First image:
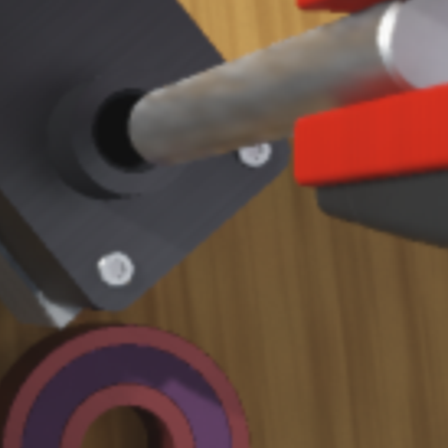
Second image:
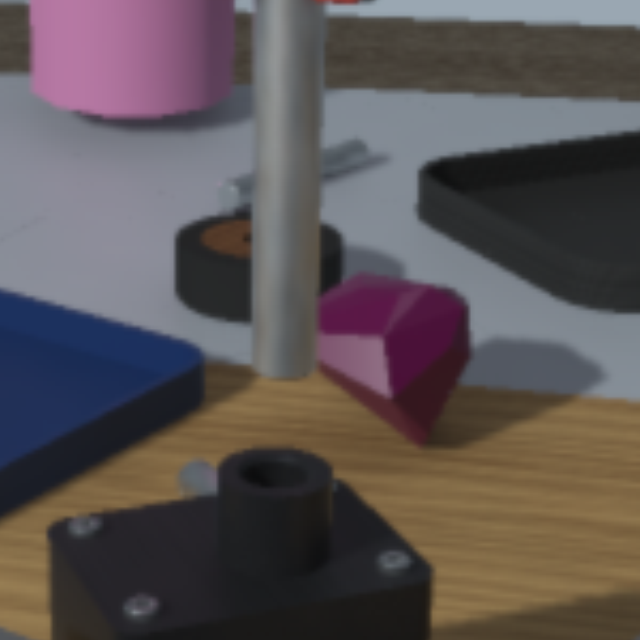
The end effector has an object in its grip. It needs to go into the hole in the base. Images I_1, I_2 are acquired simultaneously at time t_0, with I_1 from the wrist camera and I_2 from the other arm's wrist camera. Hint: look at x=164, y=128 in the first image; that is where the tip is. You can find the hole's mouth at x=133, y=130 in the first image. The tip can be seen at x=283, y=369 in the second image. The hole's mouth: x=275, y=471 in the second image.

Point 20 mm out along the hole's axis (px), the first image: x=180, y=116
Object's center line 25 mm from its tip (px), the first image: x=237, y=105
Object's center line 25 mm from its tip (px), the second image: x=286, y=204
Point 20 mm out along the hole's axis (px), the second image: x=278, y=347
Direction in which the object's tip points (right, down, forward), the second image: [0.00, 0.91, 0.40]
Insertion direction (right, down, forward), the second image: [0.00, 0.91, 0.42]
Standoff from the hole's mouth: 17 mm
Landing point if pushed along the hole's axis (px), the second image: x=281, y=475
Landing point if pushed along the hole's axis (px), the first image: x=125, y=139
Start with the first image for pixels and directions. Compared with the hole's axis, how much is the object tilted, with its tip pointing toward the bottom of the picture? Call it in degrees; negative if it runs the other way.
0
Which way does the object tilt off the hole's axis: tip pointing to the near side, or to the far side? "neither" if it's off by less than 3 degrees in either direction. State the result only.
neither
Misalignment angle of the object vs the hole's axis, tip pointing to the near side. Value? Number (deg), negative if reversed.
1
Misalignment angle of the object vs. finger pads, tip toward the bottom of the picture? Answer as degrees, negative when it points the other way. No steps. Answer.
1
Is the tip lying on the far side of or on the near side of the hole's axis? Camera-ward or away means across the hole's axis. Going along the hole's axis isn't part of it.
Near side
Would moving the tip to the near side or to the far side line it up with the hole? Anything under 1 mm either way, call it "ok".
Far side
